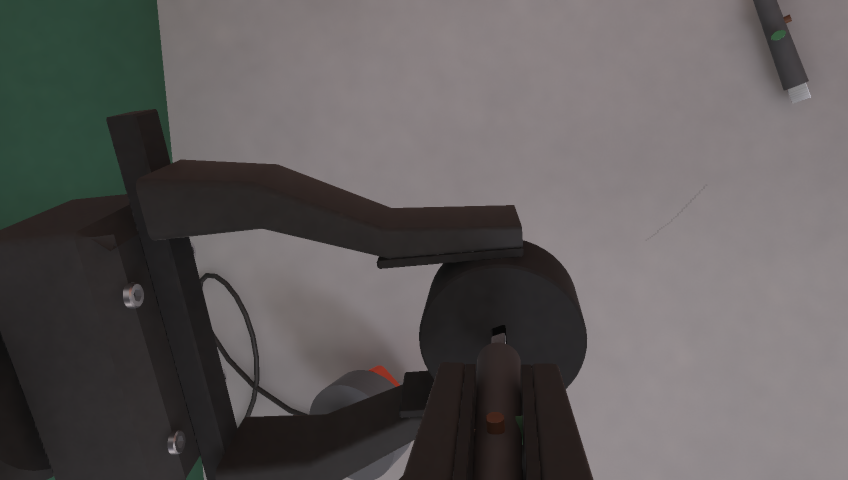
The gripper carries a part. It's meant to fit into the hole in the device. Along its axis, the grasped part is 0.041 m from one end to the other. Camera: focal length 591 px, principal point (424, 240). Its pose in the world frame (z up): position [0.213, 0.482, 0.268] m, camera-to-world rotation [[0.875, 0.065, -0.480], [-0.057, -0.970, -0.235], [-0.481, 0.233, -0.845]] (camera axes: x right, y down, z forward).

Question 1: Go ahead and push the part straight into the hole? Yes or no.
Yes. It's lined up and straight, so slide it straight in.
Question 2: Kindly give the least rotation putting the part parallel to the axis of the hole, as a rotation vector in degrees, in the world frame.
[0, 0, 0]
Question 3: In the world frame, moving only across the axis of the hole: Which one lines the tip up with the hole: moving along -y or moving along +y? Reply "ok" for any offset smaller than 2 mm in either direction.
ok
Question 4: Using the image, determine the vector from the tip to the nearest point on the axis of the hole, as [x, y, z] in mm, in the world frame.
[0.0, 0.0, 0.0]
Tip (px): (498, 347)
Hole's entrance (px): (499, 339)
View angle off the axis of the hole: 29°
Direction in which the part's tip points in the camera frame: [0.12, -0.33, 0.94]
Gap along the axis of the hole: 2.8 mm
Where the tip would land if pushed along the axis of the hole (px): (499, 339)
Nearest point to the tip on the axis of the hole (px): (498, 347)
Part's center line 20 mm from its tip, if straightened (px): (498, 410)
